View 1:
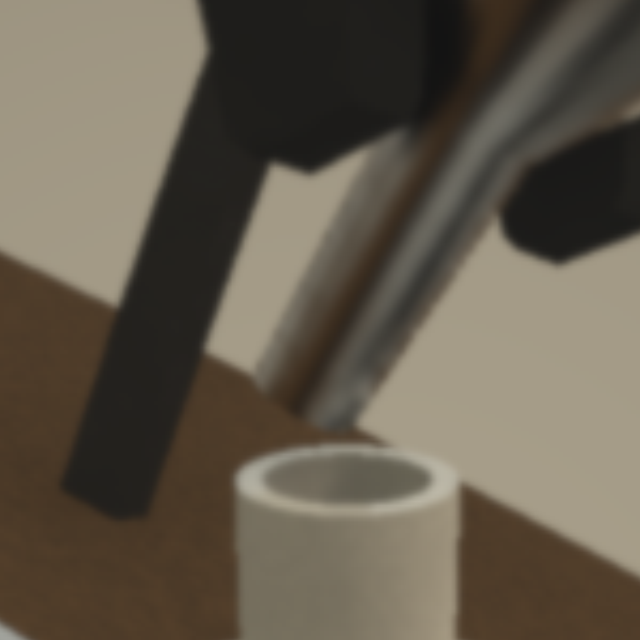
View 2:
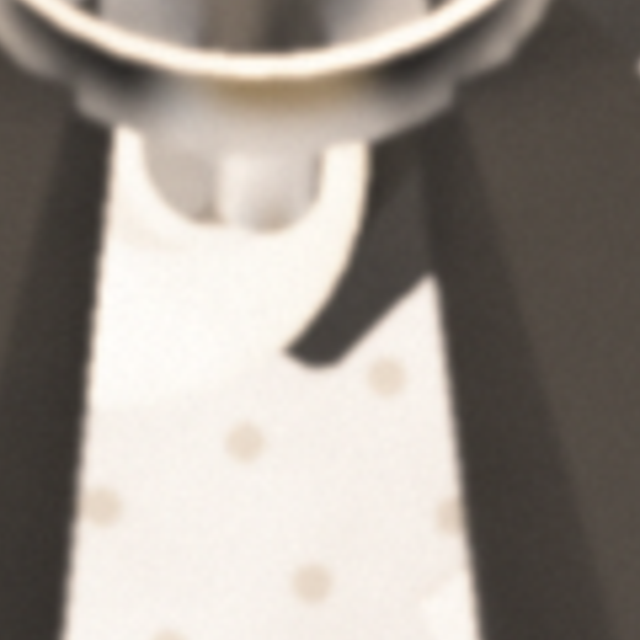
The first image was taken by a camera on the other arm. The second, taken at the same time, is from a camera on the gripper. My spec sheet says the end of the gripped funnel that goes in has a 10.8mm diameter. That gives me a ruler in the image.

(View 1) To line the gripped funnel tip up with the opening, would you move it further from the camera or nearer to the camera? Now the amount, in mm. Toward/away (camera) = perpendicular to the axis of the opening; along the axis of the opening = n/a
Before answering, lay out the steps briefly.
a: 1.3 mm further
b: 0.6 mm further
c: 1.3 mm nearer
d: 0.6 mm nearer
View 1: tip at (304, 398), opening at (347, 478)
View 2: tip at (265, 182), opening at (217, 146)
Let g be the gap along the axis, d the offset away from view 1's camera, and s the offset to the right in view 1
s ≈ -3.2 mm
In view 1 it looks 6.0 mm out along the axis: 0.95 g + 0.31 d = 6.0
In view 2 it looks 3.3 mm out along the axis: 0.33 g - 0.64 d - 0.69 s = 3.3
Solving: g = 5.9 mm, d = 1.3 mm
Answer: c

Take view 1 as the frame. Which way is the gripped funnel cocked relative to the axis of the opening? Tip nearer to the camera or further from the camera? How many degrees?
7 degrees further

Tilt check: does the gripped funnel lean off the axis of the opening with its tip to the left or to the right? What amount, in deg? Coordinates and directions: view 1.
29 degrees left
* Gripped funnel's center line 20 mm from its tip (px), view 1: (439, 171)
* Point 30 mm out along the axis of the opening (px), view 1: (347, 76)
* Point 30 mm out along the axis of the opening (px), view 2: (368, 127)
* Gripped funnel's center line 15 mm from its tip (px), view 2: (264, 98)
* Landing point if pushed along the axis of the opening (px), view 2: (239, 184)
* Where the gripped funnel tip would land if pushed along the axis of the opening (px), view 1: (304, 472)

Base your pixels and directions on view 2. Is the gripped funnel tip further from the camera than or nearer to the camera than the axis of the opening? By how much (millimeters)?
1.5 mm further

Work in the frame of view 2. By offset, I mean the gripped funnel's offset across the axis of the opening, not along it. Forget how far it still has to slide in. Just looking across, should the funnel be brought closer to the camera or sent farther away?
closer
